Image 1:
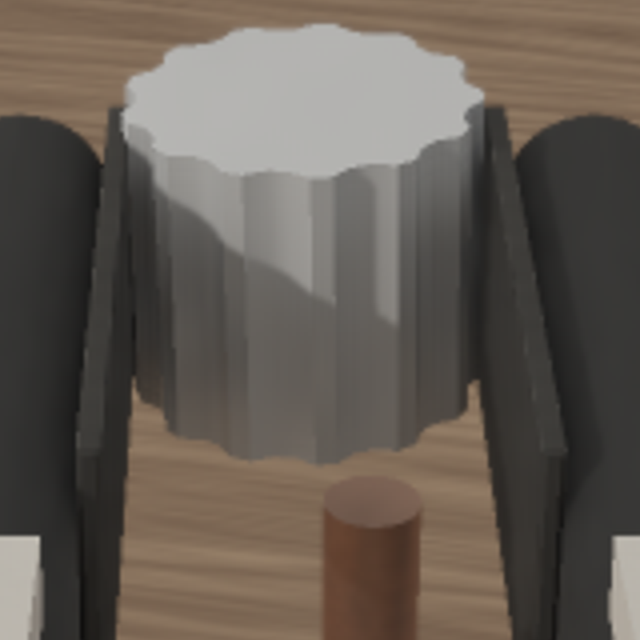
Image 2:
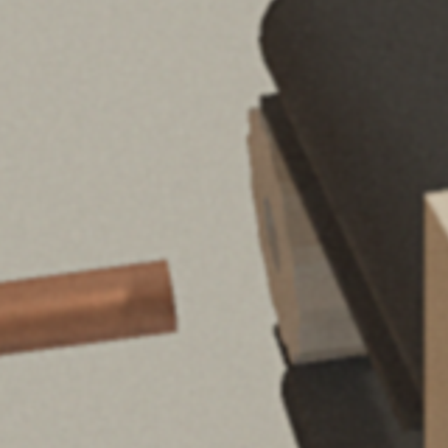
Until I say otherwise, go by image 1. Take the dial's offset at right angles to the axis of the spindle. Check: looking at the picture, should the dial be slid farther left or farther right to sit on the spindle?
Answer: Farther right
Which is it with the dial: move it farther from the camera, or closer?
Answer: Move it closer to the camera, 0.8 mm.
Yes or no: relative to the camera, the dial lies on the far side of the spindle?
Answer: Yes
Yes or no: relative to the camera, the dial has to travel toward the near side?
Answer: Yes
